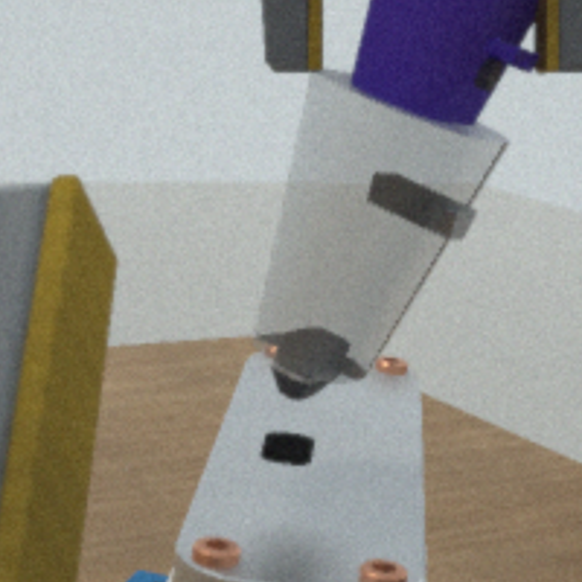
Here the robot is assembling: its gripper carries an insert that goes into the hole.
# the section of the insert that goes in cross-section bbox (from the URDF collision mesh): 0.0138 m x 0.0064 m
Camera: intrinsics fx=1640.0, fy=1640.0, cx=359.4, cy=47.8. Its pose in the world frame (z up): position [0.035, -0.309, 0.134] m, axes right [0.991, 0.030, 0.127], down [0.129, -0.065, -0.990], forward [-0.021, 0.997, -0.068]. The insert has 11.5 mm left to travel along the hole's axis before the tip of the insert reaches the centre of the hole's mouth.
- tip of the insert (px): [295, 393]
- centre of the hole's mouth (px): [288, 448]
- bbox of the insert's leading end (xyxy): [279, 386, 312, 400]
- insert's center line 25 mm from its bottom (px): [360, 235]
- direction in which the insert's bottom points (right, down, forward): [-0.37, 0.93, 0.07]
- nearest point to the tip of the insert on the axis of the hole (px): [297, 374]
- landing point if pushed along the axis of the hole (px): [286, 470]
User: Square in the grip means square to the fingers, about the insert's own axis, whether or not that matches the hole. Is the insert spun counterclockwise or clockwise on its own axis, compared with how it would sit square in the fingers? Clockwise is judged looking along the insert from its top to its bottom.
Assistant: clockwise
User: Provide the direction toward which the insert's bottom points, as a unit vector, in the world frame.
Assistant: [-0.25, 0.00, -0.97]
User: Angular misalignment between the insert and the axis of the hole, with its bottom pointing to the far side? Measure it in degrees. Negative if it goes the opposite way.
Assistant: 0
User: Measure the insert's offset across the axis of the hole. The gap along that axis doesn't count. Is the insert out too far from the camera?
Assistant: No
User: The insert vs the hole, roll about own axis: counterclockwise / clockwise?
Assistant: clockwise
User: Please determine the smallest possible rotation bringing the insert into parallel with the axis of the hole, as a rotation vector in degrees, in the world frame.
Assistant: [0, -15, 0]
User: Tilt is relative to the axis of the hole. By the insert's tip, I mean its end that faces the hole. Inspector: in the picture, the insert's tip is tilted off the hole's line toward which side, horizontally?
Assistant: Left
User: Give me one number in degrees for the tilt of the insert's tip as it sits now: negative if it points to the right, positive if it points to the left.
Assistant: +15°
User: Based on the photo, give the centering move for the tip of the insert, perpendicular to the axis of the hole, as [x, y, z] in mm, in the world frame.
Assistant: [-0.5, 10.4, 0.0]
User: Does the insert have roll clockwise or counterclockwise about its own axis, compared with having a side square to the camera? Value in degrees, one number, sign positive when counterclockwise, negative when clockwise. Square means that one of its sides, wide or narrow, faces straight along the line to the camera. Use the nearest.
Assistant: -20
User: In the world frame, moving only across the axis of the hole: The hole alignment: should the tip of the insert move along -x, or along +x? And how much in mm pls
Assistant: 0 mm
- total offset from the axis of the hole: 10 mm
